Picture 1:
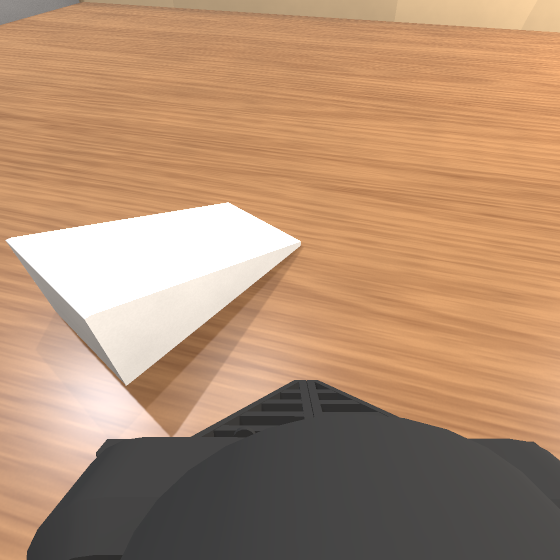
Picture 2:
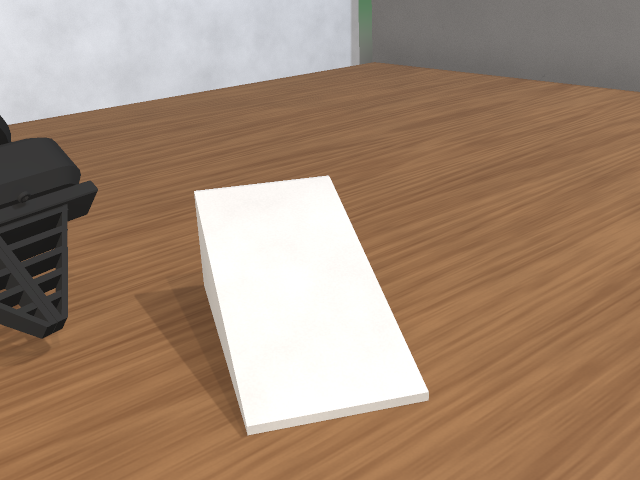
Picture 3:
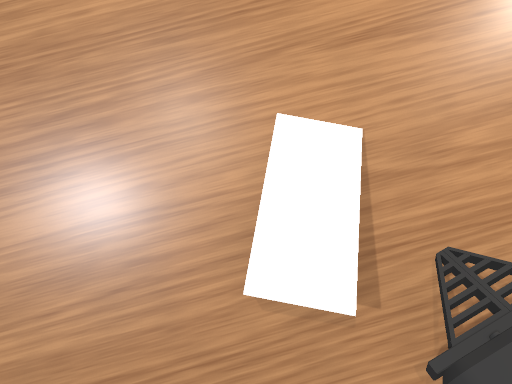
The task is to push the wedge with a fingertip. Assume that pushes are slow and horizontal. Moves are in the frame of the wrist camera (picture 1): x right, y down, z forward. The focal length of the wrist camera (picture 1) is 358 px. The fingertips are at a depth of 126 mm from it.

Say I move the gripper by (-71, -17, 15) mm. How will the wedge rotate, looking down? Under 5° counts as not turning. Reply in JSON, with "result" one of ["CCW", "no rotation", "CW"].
{"result": "CW"}
